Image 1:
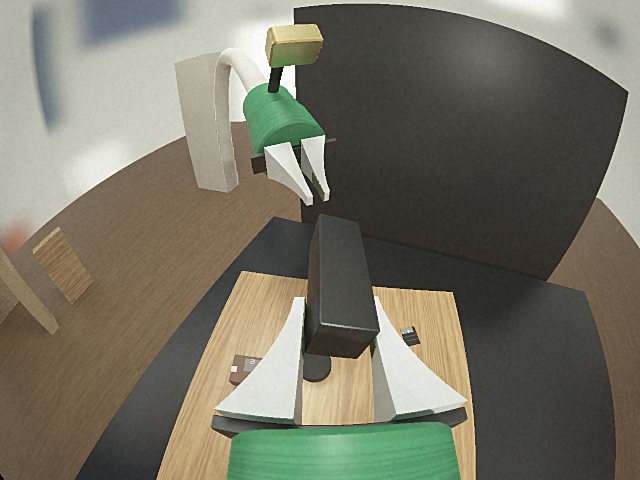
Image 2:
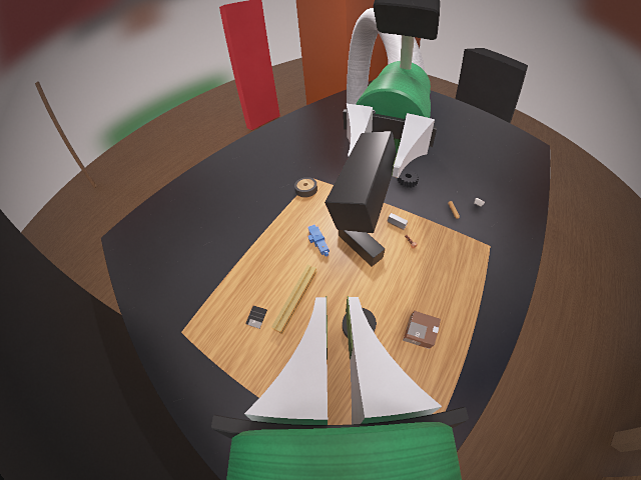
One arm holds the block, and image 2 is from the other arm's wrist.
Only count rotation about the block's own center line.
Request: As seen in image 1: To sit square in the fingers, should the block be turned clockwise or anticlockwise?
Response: Anticlockwise
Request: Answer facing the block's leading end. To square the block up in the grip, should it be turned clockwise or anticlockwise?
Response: Clockwise
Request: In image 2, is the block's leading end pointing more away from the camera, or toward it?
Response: Toward
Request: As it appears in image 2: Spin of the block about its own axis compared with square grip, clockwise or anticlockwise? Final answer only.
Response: Anticlockwise
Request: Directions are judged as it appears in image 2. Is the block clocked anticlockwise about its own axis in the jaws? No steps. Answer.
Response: Yes
